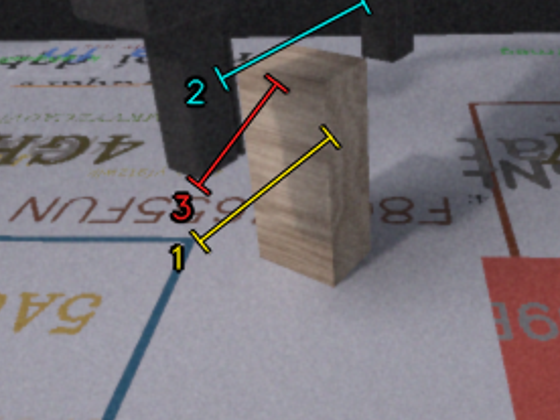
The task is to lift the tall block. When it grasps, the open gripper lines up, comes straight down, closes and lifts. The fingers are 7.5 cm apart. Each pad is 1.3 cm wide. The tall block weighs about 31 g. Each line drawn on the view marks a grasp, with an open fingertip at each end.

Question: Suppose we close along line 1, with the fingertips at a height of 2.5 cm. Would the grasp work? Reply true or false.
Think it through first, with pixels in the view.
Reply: Open fingertips: (200, 241) and (330, 137)
Way in: clear.
The fingers overlap it by 4.6 cm from their tips.
Width at the pads: 2.2 cm
Once gripped, the pads press on it head-on.
Weight: about 31 g
Center of mass: (309, 165), 1.4 cm horizontally from the middle of where it's gripped
The pads can hold that.
Answer: true
